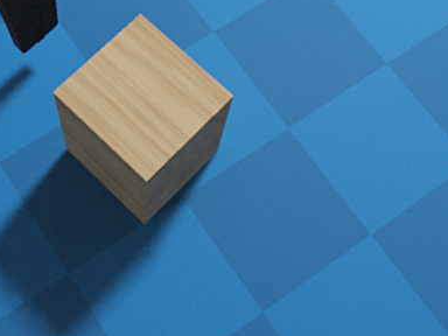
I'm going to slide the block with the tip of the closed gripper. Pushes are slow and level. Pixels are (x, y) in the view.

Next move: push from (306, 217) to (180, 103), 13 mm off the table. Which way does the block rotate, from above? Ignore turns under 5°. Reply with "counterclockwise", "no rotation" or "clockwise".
counterclockwise
